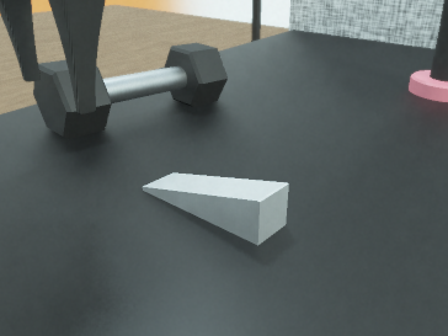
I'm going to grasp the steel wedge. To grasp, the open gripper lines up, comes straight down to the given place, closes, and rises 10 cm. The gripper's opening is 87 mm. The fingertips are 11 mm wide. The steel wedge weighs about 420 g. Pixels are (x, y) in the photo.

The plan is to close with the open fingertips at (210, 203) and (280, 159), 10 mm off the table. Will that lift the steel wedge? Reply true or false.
false
